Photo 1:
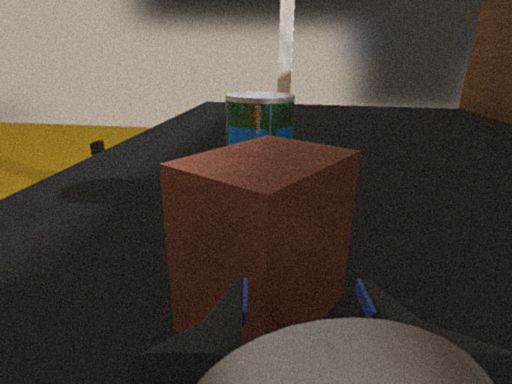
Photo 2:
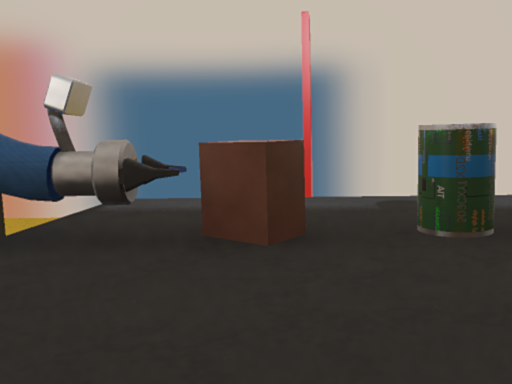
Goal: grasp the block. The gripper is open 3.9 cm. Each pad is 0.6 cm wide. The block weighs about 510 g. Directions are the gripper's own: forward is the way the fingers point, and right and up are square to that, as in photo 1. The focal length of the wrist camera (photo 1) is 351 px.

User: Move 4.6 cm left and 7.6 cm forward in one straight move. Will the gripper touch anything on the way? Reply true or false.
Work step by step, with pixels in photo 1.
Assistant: Path of the gripper's tip: [301, 284] to [202, 201]
Height above the table: 7.1 cm to 7.1 cm
After 3.9 cm, a finger hits the block at [292, 245].
Answer: true

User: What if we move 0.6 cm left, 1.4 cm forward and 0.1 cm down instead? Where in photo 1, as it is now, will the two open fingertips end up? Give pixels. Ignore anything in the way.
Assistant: [233, 264] and [331, 265]

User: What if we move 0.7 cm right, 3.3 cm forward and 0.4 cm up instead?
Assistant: [265, 232] and [353, 233]

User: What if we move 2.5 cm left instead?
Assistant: [179, 283] and [287, 284]

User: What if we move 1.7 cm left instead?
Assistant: [200, 283] and [308, 284]

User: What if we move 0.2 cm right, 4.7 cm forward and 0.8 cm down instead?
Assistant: [253, 240] and [332, 241]

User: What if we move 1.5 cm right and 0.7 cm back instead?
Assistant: [292, 295] and [405, 296]

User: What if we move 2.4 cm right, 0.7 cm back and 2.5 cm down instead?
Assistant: [311, 354] and [417, 354]
